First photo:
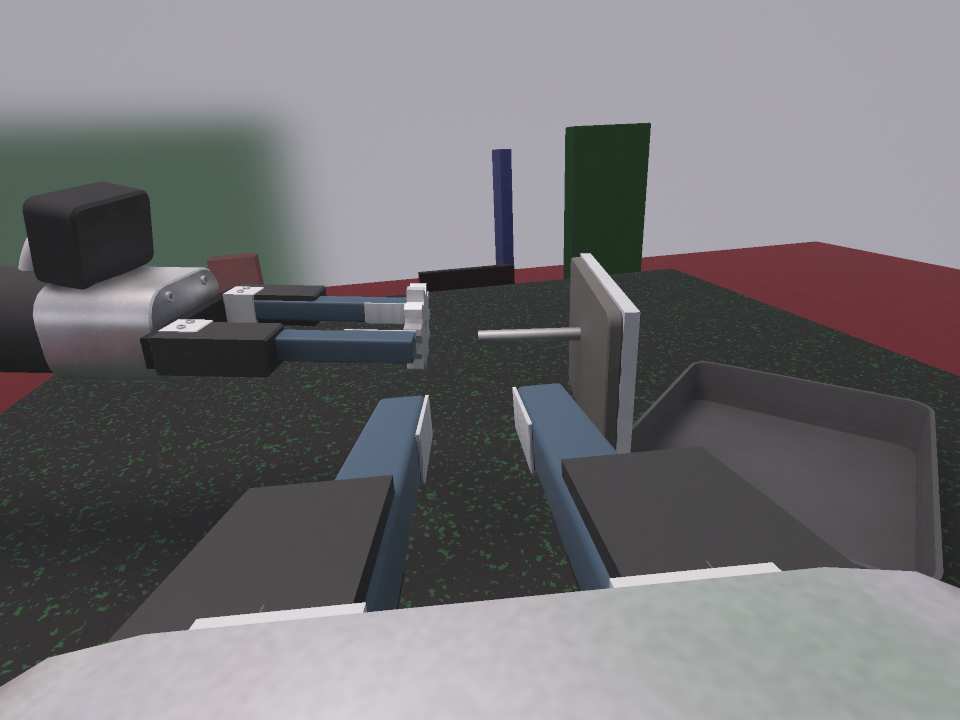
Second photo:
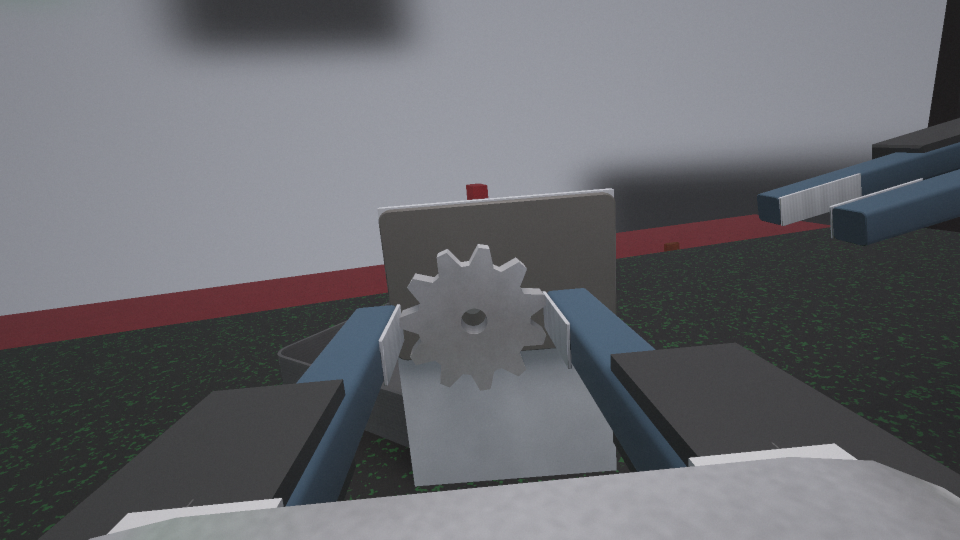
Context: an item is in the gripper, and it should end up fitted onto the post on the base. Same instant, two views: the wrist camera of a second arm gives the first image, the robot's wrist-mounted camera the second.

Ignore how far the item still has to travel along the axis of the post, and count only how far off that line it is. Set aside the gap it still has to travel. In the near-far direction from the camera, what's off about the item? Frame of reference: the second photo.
It's too near the camera.
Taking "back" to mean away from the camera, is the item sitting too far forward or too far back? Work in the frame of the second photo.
too far forward
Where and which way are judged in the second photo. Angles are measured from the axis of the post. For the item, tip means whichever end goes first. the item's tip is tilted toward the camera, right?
no
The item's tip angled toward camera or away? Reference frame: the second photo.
away
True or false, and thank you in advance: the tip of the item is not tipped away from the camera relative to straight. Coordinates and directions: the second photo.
False
